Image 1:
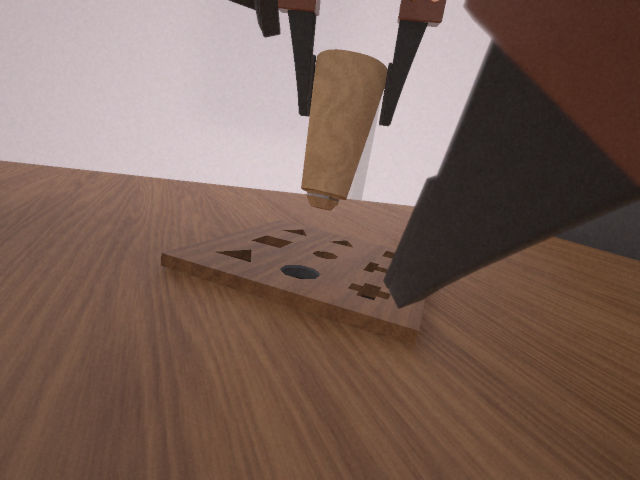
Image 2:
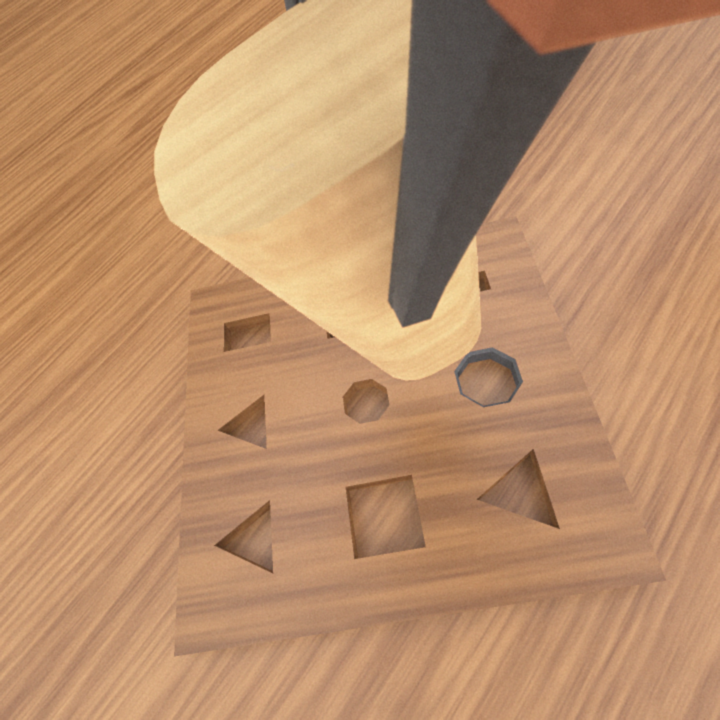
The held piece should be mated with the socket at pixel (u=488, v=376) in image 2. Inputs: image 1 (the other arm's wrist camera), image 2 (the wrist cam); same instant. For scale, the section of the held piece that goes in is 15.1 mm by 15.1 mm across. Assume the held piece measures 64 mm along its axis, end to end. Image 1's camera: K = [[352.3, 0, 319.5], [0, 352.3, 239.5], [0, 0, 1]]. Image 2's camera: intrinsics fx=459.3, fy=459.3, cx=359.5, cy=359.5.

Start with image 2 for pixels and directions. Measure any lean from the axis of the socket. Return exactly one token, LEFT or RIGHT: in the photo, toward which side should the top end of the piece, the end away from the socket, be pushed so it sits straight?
RIGHT
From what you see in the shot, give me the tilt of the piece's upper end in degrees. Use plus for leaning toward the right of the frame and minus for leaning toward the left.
-11°
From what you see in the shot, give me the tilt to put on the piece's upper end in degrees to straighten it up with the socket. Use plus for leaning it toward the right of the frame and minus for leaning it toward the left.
11°
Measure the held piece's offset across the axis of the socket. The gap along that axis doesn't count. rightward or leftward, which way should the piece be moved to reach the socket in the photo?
rightward
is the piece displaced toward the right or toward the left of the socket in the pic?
toward the left
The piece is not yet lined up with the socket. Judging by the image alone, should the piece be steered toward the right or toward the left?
Toward the right
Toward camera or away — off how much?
5 mm toward the camera.
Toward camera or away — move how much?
5 mm away from the camera.
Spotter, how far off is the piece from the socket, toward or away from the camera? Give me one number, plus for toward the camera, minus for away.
+5 mm
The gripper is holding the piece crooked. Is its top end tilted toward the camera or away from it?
toward
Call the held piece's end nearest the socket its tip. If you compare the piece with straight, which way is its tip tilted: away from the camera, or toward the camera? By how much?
Away from the camera, 4 degrees
